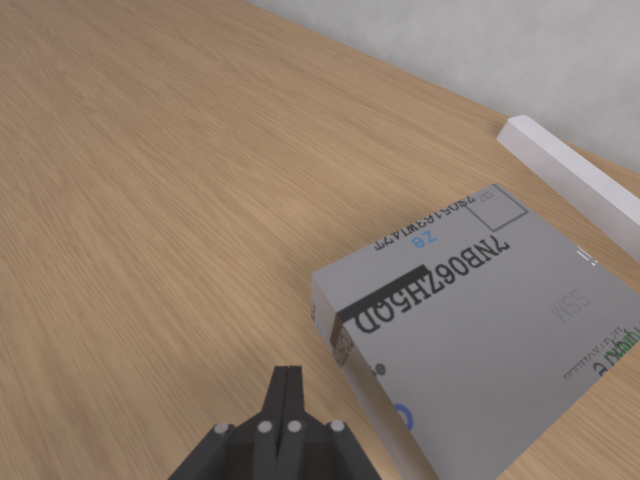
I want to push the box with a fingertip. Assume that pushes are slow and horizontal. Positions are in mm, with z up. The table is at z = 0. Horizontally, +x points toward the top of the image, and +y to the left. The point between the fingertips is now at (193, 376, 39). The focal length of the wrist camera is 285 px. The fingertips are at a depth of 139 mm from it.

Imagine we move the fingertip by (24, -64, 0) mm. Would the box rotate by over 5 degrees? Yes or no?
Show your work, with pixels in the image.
The push goes from (288, 382) to (409, 333).
In the image, it goes mostly right.
The center of mass is at (456, 316). Projected to the push's height, it's at (460, 312).
The push's line passes through the center of mass.
Pushing right, through the center of mass, slides it with almost no turn.
Answer: No
